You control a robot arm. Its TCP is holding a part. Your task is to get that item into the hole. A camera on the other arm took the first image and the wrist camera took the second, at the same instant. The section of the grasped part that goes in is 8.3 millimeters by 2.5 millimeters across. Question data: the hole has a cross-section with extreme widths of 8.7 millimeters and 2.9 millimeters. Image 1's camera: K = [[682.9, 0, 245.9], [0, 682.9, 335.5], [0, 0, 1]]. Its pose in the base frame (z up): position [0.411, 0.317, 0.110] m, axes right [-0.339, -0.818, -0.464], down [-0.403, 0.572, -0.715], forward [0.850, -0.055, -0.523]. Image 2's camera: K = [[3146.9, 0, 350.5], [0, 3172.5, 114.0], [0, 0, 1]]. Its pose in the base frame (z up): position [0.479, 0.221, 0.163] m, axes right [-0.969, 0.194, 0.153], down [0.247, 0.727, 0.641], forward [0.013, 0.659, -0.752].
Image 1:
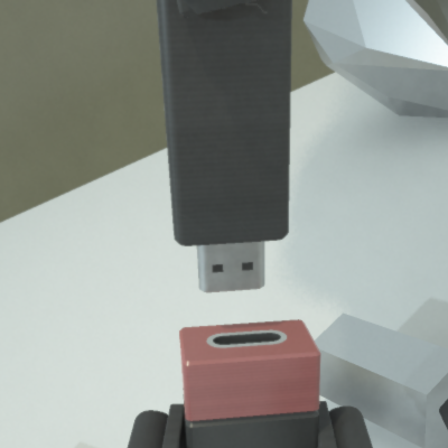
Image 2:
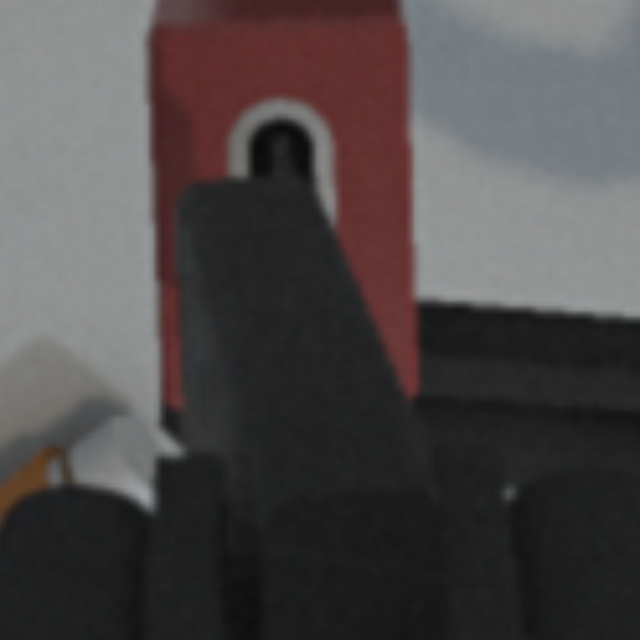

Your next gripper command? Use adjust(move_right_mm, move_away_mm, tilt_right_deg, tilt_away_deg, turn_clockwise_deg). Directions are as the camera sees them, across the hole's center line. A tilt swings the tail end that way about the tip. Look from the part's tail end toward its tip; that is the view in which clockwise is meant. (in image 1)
adjust(1.7, -1.7, 0, 6, 0)
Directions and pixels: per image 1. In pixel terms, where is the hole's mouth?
[247, 338]
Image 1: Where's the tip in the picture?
[232, 287]
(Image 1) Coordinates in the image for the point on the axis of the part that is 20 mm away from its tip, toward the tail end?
[227, 125]
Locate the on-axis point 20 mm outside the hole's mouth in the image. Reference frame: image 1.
[243, 180]
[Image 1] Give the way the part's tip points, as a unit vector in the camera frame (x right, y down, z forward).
[0.02, 0.87, 0.50]
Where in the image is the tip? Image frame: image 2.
[236, 294]
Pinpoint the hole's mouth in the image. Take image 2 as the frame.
[283, 217]
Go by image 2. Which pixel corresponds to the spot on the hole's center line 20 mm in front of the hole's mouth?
[279, 354]
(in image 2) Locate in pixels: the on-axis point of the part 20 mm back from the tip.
[284, 454]
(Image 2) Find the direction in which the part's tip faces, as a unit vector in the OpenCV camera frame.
[-0.12, -0.22, 0.97]
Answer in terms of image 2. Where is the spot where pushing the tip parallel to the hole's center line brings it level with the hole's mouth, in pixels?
[240, 253]
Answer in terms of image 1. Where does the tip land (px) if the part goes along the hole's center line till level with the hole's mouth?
[233, 333]
